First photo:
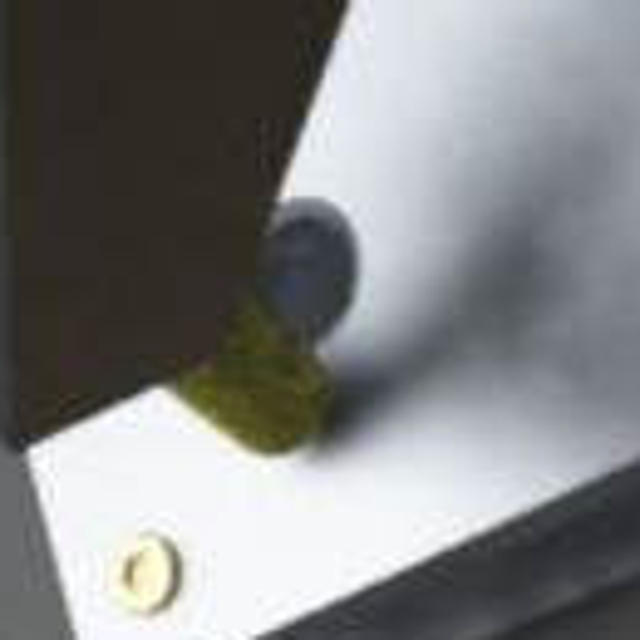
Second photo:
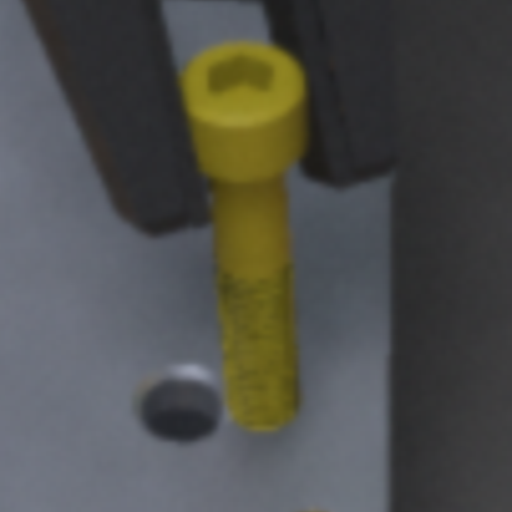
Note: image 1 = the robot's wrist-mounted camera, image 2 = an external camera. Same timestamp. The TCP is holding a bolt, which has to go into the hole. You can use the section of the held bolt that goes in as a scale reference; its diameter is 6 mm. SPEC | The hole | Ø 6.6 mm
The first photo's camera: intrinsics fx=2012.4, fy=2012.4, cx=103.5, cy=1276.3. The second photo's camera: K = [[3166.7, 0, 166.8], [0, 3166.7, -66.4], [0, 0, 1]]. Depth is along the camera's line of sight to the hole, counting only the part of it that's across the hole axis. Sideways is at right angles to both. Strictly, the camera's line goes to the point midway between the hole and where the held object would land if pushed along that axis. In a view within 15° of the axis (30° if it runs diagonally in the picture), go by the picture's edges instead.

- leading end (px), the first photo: x=279, y=402
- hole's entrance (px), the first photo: x=292, y=279
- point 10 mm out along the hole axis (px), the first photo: x=196, y=224
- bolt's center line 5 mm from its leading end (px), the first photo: x=238, y=368
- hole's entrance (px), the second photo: x=182, y=403
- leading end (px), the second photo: x=264, y=405
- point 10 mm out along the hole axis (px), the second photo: x=183, y=323
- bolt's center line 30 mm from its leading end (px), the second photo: x=242, y=116
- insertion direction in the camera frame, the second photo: [-0.01, 0.73, 0.69]
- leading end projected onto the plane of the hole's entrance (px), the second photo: x=263, y=423
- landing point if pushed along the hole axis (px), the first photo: x=300, y=412

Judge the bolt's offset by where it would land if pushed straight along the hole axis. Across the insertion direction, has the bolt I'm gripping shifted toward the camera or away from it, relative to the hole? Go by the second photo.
It has shifted toward the camera.

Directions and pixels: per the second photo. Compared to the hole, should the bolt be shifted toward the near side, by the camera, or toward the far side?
Toward the far side, 1.6 mm.

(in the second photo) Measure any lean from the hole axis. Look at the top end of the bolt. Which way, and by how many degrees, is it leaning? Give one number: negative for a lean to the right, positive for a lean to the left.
+5°

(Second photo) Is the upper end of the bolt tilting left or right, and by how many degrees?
Left, 5 degrees

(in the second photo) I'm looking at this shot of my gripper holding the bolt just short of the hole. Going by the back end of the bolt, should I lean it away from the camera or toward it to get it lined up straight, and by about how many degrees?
Toward the camera, 6°

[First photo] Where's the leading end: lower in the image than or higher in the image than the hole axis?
lower

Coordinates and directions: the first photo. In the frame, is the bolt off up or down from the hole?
down
